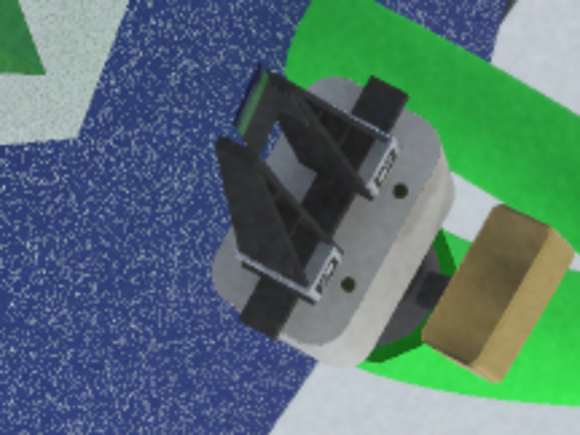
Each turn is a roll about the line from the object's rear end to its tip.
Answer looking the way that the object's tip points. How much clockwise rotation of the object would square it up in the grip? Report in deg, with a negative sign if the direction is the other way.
-6
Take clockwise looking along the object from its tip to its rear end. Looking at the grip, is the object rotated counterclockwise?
yes
